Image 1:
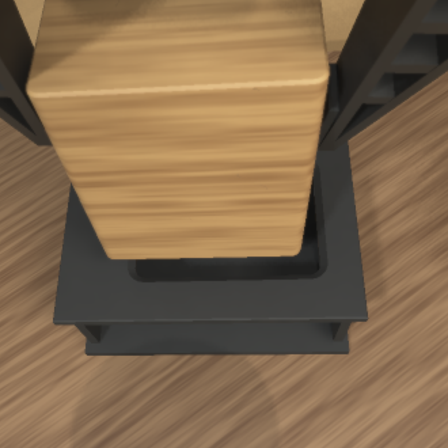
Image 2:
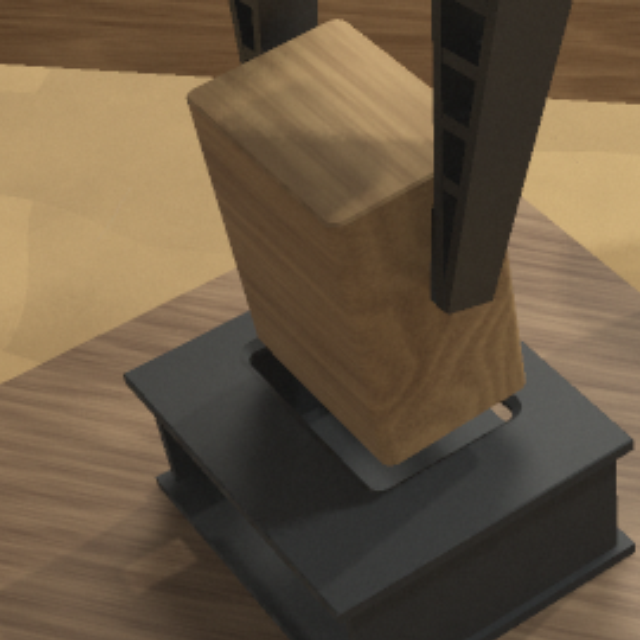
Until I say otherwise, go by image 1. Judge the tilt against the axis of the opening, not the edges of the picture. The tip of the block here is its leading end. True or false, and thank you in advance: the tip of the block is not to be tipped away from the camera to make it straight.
False
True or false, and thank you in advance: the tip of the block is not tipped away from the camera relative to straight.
True
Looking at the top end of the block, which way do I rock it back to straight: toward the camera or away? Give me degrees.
Toward the camera, 3°
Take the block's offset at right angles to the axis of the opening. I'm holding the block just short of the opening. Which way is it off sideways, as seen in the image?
Left.
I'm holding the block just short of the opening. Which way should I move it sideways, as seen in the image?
Right.
